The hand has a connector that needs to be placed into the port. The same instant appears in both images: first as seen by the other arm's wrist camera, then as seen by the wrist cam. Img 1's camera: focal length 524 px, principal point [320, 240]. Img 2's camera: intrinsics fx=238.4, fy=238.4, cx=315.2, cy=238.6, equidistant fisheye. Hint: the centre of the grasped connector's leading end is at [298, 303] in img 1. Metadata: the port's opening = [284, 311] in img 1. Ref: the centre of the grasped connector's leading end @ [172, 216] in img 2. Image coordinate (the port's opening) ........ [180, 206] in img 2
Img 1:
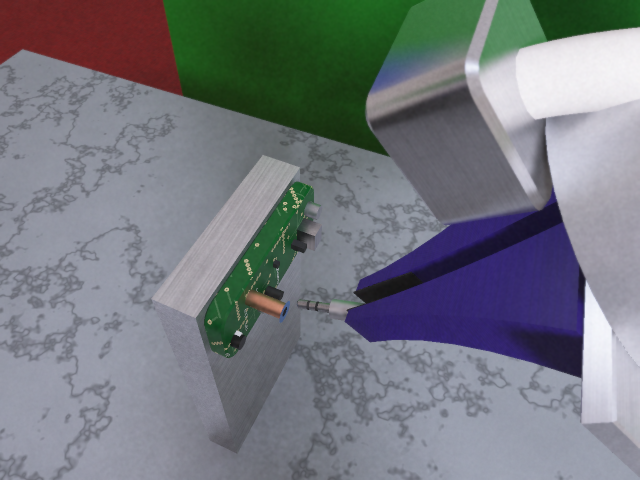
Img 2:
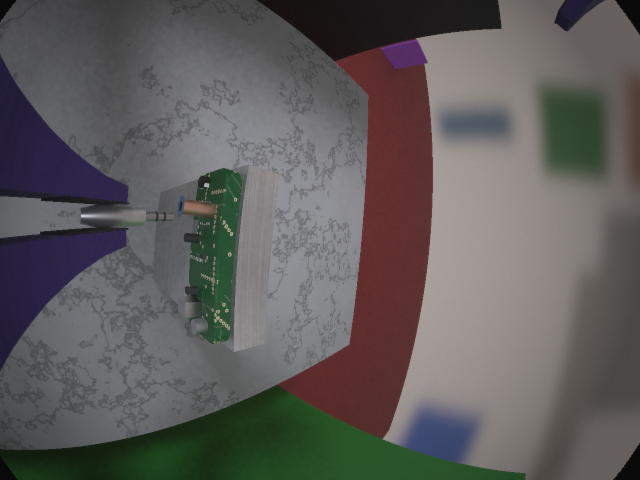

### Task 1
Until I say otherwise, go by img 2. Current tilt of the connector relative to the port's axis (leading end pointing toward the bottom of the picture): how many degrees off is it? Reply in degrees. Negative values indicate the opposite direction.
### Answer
-4

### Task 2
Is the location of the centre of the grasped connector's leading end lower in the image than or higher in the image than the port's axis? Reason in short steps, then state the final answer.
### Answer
Leading end at [172, 216], port at [180, 206]
Gap along the axis ≈ 3.3 mm
Pushed straight in, it lands at [180, 217]
Its miss has a component of 11.6 px toward the bottom of the picture
Scale that way ≈ 2.54 px/mm
Offset = 11.6 / 2.54 = 4.6 mm
Answer: lower

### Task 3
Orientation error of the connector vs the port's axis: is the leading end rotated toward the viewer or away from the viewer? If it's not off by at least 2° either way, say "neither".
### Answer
away
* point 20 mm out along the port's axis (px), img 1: [333, 332]
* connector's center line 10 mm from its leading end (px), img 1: [322, 307]
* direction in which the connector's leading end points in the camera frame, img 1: [-0.92, -0.09, 0.39]
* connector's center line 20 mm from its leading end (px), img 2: [127, 216]
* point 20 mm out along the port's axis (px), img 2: [133, 199]
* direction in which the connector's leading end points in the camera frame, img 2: [0.38, -0.05, 0.92]
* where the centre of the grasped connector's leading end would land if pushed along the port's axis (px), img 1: [290, 300]
